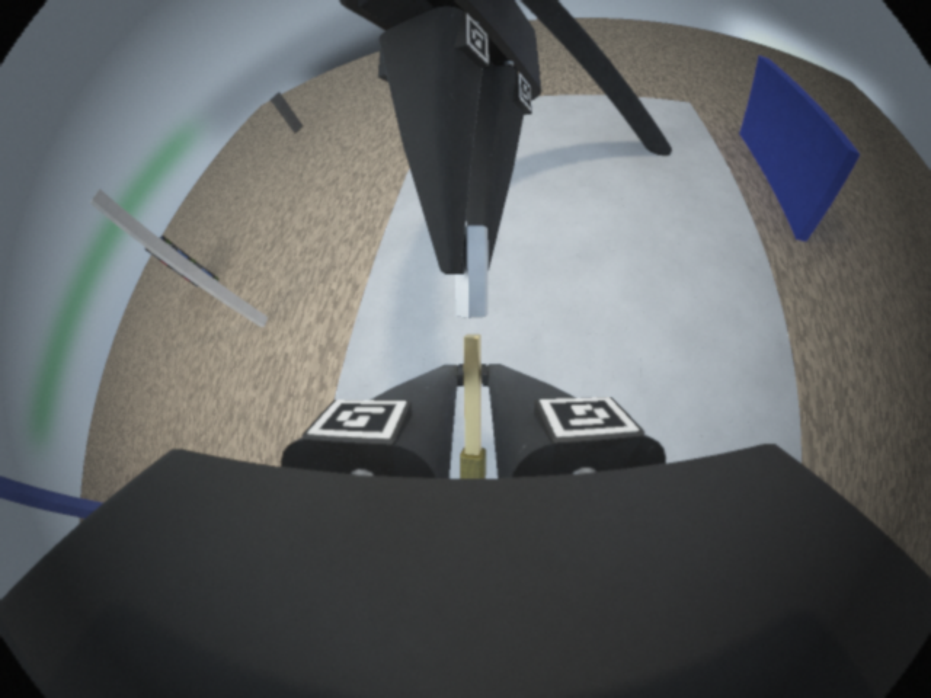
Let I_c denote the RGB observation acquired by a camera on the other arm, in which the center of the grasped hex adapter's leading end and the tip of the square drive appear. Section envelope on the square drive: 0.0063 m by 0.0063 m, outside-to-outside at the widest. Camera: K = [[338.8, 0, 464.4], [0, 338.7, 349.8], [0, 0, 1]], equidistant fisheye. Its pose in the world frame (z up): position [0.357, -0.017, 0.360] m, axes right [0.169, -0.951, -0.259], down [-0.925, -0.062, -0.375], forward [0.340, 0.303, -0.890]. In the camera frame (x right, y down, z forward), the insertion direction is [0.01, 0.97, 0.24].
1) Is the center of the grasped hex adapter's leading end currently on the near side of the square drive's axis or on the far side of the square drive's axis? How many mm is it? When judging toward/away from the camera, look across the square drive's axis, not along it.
Unclear from this view: probably between 6.0 mm to the near side and 7.0 mm to the far side. A closer look or another angle would help.
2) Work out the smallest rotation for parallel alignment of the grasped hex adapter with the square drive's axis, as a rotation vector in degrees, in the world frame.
[0, 0, 0]
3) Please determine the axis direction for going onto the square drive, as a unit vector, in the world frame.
[-0.81, 0.00, -0.58]
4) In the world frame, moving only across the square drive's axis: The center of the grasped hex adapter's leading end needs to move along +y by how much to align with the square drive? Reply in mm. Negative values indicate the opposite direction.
0.1
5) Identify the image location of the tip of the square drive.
(472, 335)
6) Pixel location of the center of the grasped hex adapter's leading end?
(472, 315)
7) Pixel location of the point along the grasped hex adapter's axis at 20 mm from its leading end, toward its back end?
(471, 265)
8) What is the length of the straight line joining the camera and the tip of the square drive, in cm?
13.6 cm
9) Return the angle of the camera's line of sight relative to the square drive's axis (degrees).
79
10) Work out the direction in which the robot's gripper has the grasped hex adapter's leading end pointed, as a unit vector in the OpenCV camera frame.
[0.01, 0.97, 0.24]
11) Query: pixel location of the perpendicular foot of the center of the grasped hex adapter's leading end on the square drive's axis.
(472, 315)
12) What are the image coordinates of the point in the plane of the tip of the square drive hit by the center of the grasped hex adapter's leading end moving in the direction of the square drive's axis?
(472, 335)
